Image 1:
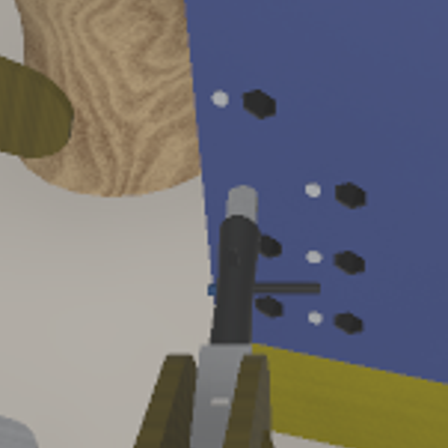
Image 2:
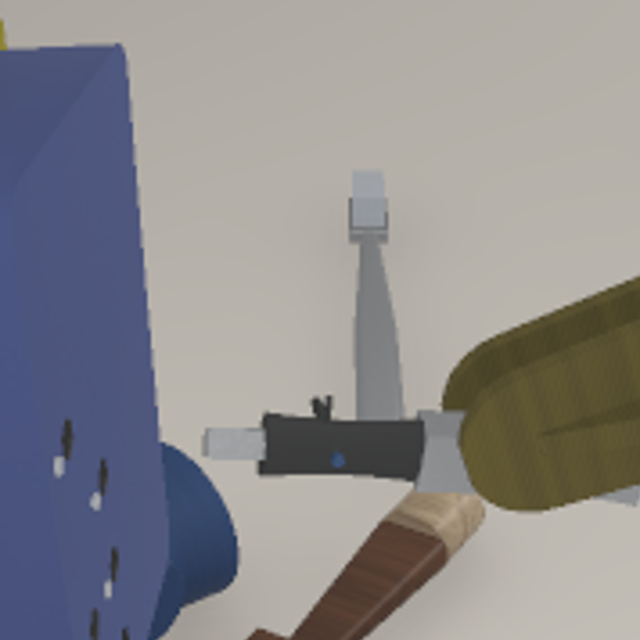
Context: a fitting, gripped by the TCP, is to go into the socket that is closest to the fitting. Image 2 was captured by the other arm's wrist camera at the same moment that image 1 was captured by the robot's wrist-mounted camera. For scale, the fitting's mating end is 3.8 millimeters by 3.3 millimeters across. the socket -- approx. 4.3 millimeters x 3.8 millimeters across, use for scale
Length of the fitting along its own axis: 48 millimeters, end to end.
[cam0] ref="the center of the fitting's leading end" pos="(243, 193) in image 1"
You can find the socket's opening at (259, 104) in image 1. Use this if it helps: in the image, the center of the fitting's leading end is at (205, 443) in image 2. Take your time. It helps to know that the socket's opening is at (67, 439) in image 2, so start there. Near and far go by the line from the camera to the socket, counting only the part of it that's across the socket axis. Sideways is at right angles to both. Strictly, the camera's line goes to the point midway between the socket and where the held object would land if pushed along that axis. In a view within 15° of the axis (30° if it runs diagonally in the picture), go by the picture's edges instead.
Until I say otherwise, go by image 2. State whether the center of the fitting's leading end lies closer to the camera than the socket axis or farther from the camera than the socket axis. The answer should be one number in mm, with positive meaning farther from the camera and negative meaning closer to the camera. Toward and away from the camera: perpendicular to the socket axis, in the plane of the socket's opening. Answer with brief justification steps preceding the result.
Image 2: leading end at (205, 443), socket at (67, 439)
Image 1: leading end at (243, 193), socket at (259, 104)
Let g be the gap along the axis, d the offset away from image 2's camera, and s the offset downward in image 2
s ≈ 0.2 mm
In image 2 it looks 14.0 mm out along the axis: 0.97 g + 0.25 d = 14.0
In image 1 it looks 2.9 mm across the axis (right is positive): 0.99 d - 0.17 s = 2.9
Solving: g = 13.7 mm, d = 3.0 mm
=> 3.0

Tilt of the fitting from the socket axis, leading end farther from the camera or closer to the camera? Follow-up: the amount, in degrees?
16° closer

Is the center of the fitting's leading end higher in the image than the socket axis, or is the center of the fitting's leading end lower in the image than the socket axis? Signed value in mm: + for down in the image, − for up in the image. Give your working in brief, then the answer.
Leading end at (205, 443), socket at (67, 439)
Gap along the axis ≈ 13.7 mm
Pushed straight in, it lands at (74, 441)
Its miss has a component of 1.8 px down in the image
Scale that way ≈ 9.71 px/mm
Offset = 1.8 / 9.71 = 0.2 mm
=> 0.2
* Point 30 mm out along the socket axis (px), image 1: (172, 278)
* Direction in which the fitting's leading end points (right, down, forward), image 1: [0.01, -0.81, 0.59]
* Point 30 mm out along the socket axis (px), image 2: (364, 445)
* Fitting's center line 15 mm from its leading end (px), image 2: (348, 447)
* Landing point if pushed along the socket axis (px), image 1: (278, 119)
